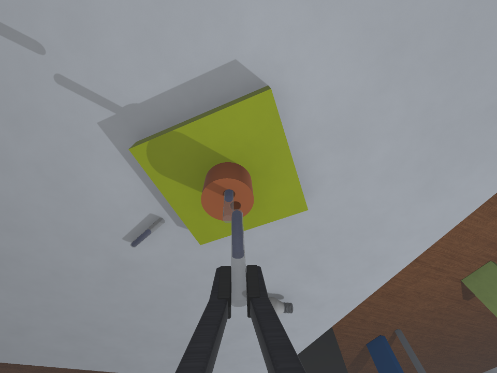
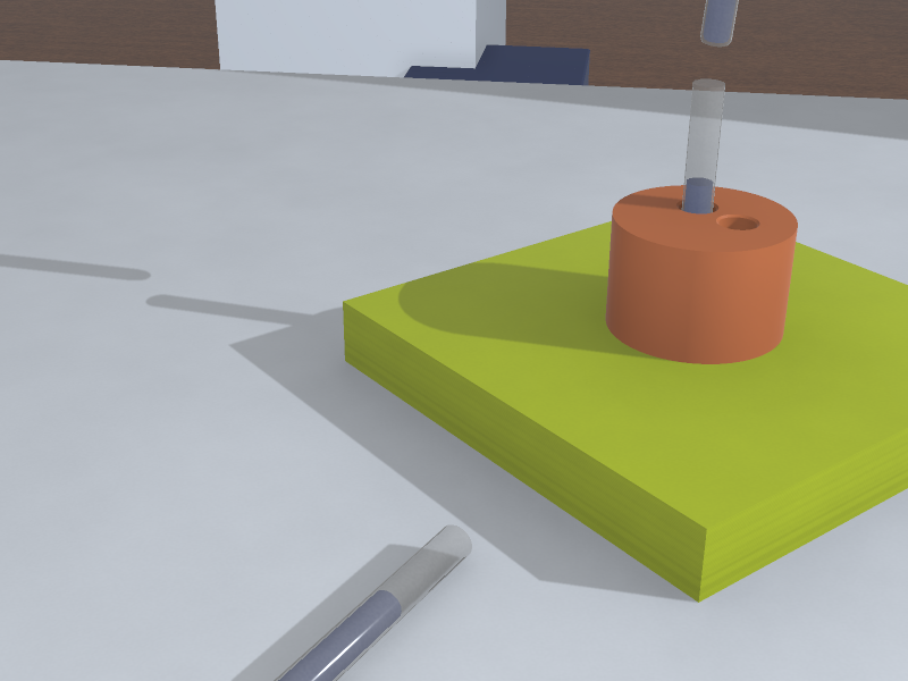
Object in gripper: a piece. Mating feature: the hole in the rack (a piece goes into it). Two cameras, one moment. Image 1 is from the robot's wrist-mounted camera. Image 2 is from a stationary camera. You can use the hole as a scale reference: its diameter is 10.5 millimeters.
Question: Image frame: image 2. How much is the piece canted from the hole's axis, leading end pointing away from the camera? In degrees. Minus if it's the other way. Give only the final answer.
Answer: 6.5
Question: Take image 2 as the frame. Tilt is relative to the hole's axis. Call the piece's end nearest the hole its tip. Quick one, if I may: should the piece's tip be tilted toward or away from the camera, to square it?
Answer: Toward
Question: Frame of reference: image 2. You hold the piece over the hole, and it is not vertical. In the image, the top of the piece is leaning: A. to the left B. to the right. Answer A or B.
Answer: B
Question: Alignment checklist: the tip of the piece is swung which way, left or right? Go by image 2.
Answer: left
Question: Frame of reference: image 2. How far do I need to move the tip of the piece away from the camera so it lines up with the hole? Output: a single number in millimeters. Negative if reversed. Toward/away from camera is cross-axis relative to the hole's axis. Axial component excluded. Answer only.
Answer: -24
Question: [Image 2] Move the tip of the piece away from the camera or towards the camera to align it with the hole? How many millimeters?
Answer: 24 mm towards
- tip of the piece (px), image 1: (236, 212)
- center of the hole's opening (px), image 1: (235, 206)
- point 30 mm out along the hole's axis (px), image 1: (235, 227)
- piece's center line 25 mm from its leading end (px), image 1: (237, 240)
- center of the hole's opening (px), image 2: (738, 222)
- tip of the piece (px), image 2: (715, 41)
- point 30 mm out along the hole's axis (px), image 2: (749, 114)
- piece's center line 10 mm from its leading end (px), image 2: (721, 6)
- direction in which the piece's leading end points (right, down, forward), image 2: [-0.05, 0.83, 0.56]
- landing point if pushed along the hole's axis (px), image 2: (701, 188)
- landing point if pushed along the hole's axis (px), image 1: (236, 182)
